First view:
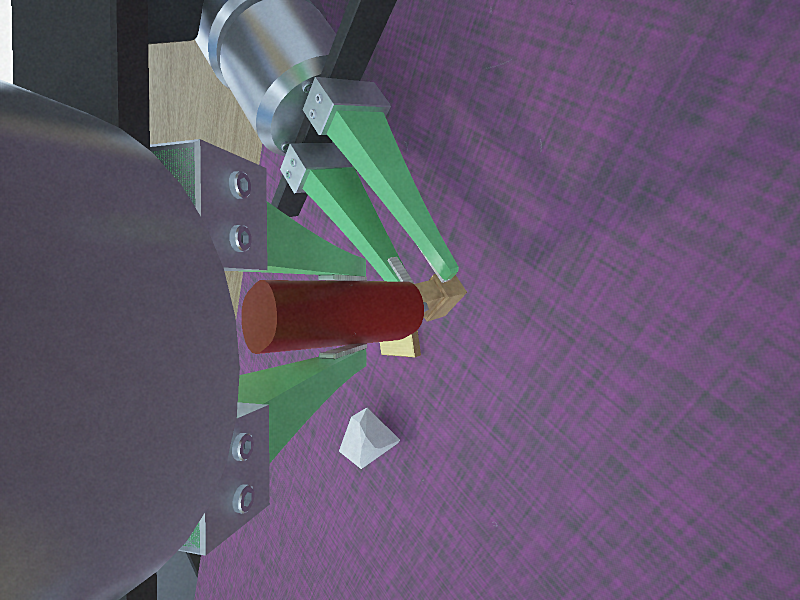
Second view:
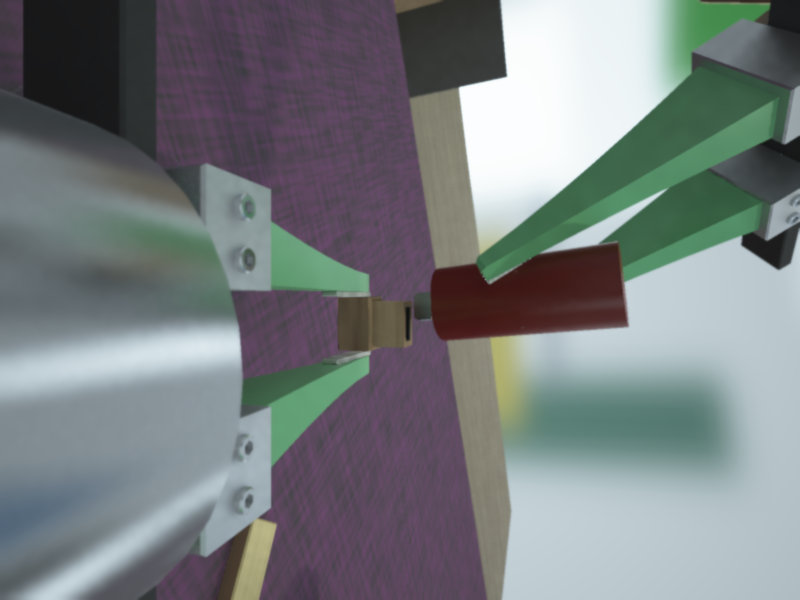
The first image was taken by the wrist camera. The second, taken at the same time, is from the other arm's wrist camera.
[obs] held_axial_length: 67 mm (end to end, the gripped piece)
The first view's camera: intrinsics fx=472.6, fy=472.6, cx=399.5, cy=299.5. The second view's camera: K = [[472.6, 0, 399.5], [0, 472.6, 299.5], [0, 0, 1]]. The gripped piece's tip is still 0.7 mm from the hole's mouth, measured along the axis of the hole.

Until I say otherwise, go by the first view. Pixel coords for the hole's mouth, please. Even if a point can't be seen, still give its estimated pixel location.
(408,304)
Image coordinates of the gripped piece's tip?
(421,310)
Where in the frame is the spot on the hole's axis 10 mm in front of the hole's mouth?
(389,309)
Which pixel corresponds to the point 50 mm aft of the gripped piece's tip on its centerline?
(307,315)
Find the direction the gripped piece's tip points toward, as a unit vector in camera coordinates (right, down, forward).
[0.76, -0.02, 0.65]
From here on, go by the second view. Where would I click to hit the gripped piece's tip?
(415,307)
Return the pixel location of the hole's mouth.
(408,323)
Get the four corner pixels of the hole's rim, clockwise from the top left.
(405,308), (409,307), (410,338), (406,340)
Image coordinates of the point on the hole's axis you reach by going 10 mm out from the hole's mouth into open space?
(436,324)
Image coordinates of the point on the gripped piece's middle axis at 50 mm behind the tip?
(563,291)
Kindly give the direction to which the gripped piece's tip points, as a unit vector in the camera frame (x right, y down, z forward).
[-0.88, 0.11, 0.46]
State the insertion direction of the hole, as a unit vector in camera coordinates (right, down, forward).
[-0.94, 0.00, 0.33]
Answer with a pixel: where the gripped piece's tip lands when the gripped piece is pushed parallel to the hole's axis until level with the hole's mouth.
(413,307)
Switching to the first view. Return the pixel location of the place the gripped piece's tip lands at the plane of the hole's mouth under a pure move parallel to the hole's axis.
(422,309)
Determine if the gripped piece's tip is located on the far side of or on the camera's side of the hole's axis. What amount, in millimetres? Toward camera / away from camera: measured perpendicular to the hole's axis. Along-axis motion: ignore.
Camera's side, 7.3 mm
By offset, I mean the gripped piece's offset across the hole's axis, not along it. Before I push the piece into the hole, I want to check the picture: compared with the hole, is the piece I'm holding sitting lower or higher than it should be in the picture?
lower
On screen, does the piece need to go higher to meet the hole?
Yes
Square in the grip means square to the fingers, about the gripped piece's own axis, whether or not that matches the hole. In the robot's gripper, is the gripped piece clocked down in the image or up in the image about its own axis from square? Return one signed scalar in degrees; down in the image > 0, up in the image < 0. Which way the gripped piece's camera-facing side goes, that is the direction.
-24
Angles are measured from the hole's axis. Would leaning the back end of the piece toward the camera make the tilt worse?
Yes
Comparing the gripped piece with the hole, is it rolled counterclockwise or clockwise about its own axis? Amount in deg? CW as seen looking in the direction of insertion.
Clockwise, 12 degrees
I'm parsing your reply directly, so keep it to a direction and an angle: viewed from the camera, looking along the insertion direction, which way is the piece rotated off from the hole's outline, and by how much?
clockwise 12°
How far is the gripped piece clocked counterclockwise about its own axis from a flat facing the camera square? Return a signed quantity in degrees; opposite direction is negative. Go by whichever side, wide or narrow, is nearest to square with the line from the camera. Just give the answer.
21
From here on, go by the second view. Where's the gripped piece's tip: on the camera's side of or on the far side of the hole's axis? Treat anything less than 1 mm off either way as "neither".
Far side
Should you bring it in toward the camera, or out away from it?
In toward the camera
